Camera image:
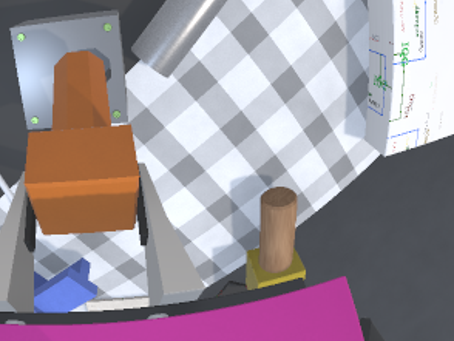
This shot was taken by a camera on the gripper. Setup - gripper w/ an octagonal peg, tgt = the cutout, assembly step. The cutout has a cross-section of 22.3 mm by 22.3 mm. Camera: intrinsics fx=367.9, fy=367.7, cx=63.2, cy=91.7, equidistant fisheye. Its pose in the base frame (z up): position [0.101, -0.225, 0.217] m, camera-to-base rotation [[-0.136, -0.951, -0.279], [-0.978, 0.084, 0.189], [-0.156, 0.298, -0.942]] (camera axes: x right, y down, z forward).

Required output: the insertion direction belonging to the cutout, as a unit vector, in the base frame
[0.00, 0.00, -1.00]

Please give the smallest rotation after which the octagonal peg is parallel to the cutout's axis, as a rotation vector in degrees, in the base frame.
[-5, 25, 0]

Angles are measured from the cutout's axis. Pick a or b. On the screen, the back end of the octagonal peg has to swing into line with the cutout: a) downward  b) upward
b

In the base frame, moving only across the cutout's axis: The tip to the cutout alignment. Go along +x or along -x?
-x

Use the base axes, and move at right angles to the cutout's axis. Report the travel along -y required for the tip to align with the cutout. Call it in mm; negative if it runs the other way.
1

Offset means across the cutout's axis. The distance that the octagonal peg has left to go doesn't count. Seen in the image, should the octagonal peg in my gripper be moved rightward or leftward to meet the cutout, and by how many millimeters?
Rightward, 2 mm

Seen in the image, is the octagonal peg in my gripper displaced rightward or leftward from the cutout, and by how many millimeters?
Leftward, 2 mm

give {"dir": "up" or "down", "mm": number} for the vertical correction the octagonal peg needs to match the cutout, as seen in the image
{"dir": "down", "mm": 5}

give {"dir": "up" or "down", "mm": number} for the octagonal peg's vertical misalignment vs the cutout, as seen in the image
{"dir": "up", "mm": 5}

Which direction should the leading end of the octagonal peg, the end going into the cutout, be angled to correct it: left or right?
right

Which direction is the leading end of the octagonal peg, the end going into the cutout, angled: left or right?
left

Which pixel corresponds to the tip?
[79, 71]

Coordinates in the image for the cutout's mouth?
[89, 70]

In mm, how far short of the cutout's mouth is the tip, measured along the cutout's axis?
Hard to tell when looking along the axis: about 14 to 34 mm. A look from the side would help.

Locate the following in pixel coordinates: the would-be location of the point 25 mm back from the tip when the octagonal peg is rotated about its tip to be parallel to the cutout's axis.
[72, 86]

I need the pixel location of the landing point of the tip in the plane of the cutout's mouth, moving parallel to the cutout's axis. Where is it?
[84, 59]
